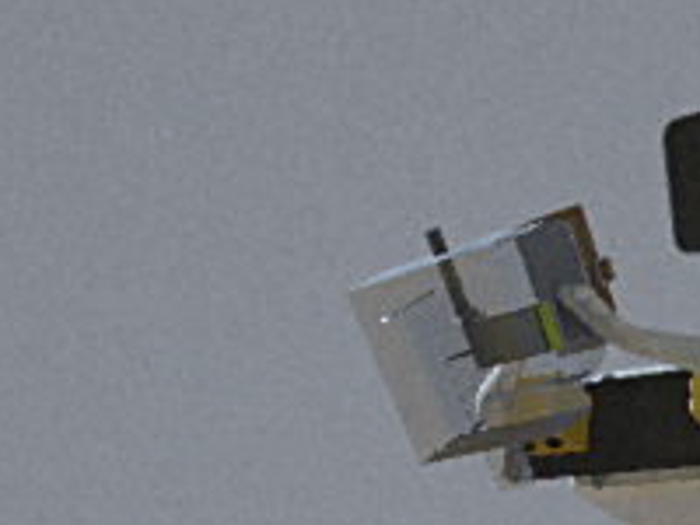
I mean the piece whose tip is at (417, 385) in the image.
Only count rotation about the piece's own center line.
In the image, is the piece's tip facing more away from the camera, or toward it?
Toward
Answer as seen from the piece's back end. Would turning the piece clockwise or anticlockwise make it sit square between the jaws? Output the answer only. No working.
Anticlockwise
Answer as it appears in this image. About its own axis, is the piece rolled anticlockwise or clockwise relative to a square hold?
Anticlockwise
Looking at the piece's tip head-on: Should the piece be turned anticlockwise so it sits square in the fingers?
No
